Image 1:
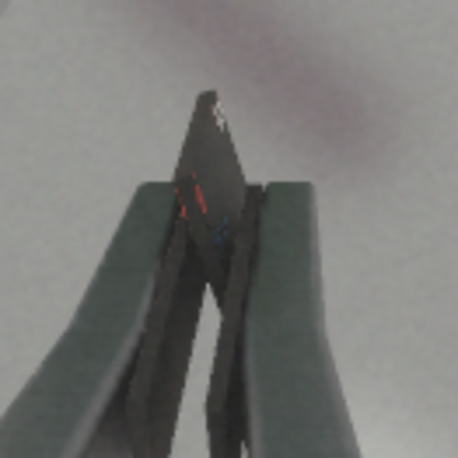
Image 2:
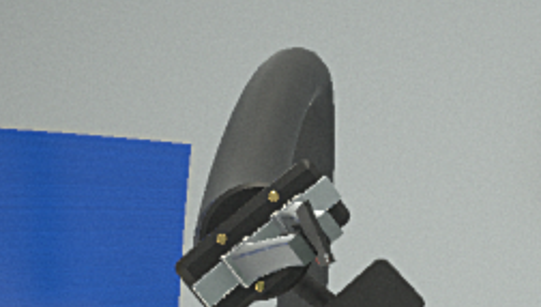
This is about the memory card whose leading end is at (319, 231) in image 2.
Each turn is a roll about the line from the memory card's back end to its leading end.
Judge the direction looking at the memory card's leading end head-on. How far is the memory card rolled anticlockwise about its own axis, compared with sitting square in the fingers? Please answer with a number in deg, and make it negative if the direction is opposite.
-15
